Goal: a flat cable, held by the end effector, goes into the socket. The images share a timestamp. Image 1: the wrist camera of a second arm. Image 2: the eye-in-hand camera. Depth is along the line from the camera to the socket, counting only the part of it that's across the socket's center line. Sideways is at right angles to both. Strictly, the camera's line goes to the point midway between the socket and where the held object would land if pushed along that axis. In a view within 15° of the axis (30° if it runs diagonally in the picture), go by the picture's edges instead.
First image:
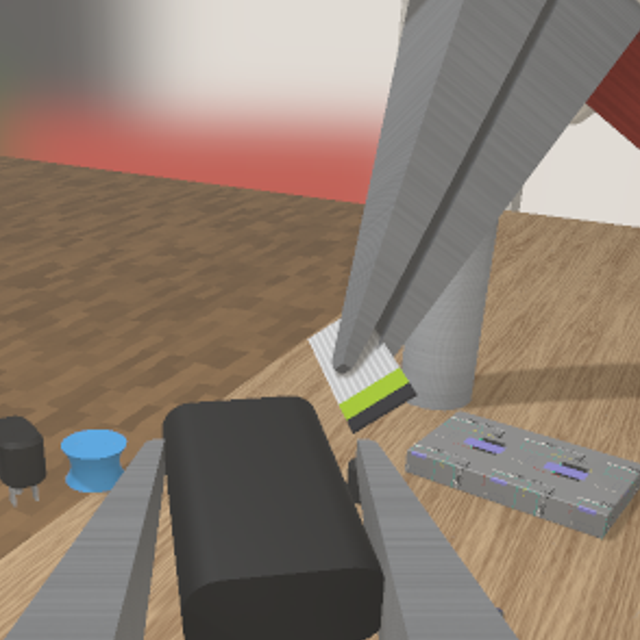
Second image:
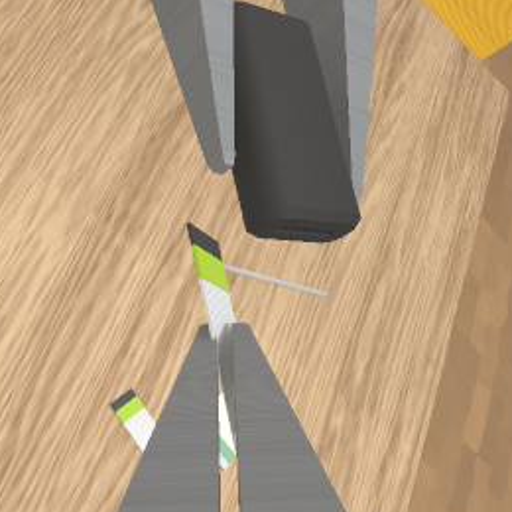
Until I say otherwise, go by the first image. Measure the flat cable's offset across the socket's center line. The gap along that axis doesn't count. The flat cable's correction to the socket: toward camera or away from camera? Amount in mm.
Toward camera, 9 mm.
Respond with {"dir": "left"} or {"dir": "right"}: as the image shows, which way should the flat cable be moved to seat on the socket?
{"dir": "left"}
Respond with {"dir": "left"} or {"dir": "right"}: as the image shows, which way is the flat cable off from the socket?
{"dir": "right"}
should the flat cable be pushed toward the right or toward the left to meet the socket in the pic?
toward the left
